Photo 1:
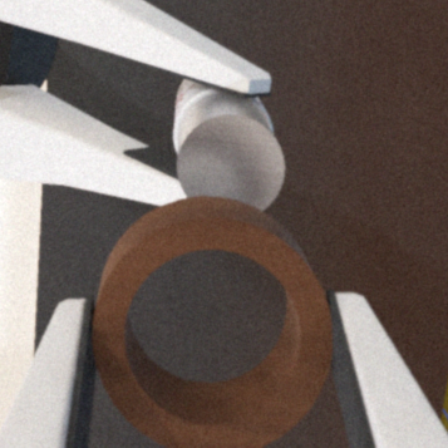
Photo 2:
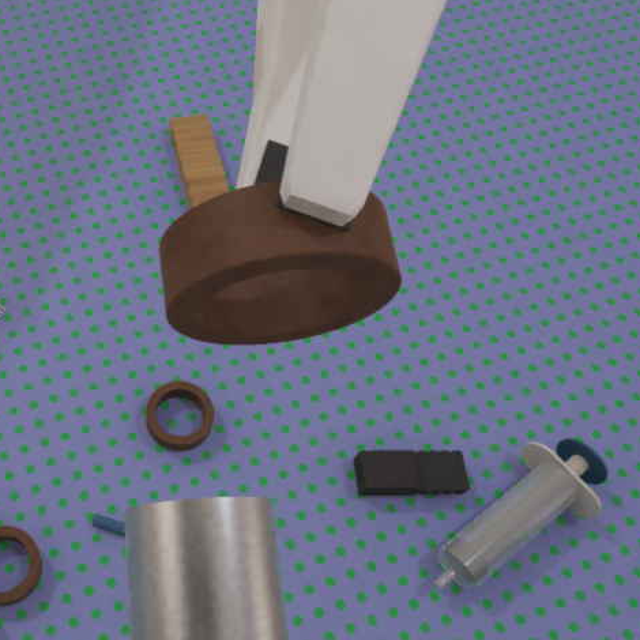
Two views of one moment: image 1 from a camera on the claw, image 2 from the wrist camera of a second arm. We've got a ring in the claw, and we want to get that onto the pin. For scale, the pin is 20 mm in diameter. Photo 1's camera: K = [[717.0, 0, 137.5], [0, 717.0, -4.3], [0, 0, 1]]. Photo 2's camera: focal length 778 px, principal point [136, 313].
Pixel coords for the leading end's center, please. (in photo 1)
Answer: [206, 303]

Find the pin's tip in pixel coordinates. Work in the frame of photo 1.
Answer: [230, 167]

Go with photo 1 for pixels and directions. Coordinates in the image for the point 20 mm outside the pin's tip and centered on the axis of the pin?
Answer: [238, 201]

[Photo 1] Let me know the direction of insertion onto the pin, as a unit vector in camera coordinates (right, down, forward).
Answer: [0.07, -0.03, 1.00]

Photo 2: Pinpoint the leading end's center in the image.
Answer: [281, 305]

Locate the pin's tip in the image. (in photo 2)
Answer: [198, 506]

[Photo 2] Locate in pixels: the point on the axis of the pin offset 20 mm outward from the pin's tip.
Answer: [185, 363]

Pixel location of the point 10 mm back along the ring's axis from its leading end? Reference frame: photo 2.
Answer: [271, 242]

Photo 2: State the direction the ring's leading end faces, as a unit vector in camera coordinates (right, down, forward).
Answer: [0.09, 0.92, -0.37]

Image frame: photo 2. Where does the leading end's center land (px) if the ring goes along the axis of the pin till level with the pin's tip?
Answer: [307, 496]

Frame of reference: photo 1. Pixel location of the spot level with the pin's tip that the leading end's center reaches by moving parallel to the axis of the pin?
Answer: [202, 239]

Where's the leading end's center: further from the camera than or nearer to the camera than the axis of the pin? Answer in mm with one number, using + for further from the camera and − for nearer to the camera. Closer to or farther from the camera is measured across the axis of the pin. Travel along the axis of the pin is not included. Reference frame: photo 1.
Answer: 13

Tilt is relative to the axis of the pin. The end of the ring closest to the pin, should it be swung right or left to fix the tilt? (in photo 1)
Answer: It should be swung right.

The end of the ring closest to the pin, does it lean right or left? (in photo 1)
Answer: It leans left.

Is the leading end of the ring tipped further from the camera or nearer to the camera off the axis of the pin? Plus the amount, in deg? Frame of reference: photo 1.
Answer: further, 1°

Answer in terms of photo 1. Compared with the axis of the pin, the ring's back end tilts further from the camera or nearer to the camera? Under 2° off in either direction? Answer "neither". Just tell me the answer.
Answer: neither
